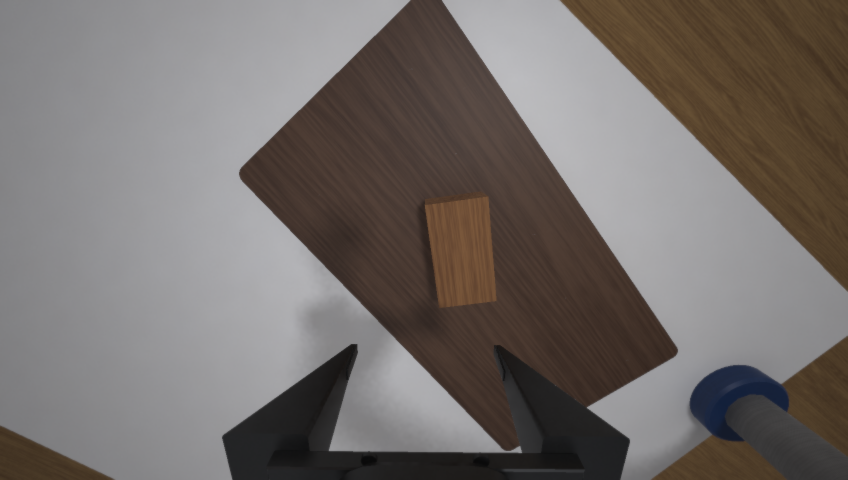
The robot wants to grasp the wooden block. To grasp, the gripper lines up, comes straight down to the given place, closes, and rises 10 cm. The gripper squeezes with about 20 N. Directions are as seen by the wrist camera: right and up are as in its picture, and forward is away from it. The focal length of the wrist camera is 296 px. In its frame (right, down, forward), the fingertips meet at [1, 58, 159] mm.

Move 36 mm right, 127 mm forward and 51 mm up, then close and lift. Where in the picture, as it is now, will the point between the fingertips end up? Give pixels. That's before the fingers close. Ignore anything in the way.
[461, 247]

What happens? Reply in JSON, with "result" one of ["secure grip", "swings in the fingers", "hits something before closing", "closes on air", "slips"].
{"result": "secure grip"}
